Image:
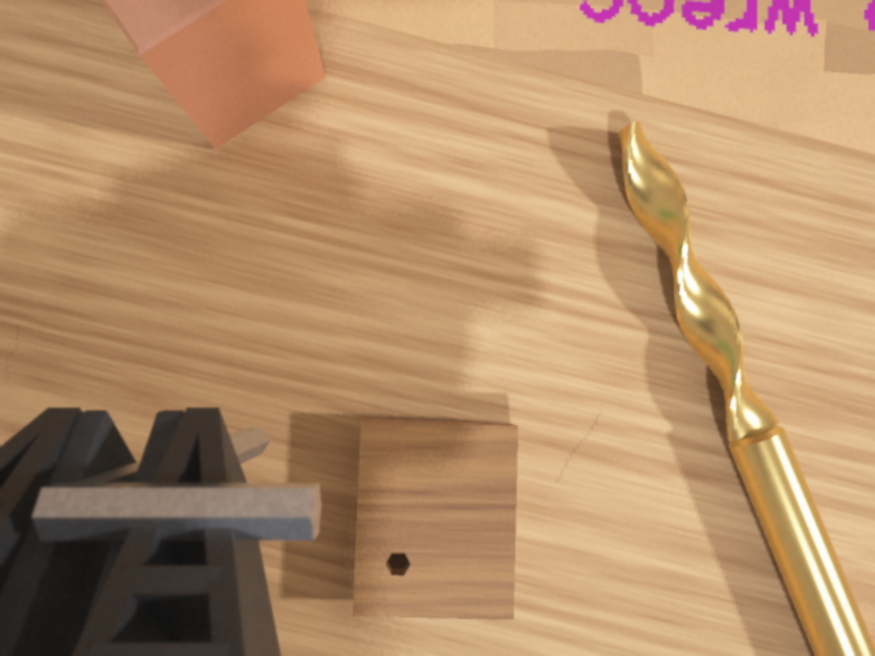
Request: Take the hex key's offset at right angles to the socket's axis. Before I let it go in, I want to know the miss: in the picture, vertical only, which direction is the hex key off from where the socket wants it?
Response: Up

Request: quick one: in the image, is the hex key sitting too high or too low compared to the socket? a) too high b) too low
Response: a

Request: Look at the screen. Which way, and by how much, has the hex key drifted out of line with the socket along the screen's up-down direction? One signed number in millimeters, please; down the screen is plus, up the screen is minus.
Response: -24 mm

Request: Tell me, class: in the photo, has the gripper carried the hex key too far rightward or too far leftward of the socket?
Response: It has carried it too far leftward.

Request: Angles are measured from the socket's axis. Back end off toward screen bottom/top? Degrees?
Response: Toward screen bottom, 2°

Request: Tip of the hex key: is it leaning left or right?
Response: Right.
